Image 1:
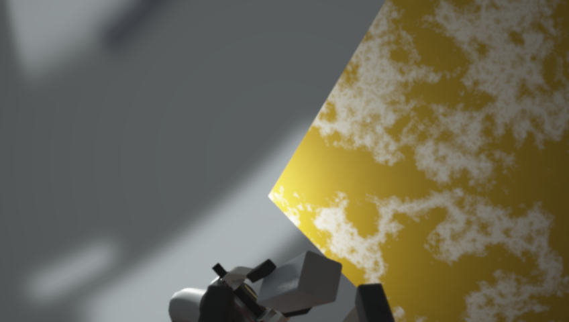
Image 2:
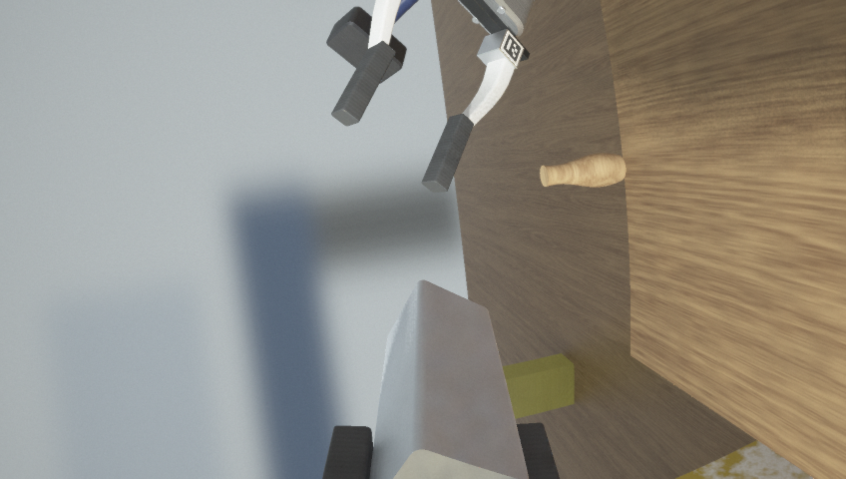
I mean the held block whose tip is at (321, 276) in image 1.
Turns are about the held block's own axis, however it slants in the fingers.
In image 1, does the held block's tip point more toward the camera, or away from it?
Toward
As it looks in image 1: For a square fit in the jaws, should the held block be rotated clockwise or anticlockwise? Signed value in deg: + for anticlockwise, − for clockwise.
-27
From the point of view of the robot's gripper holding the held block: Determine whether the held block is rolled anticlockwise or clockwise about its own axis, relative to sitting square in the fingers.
Clockwise
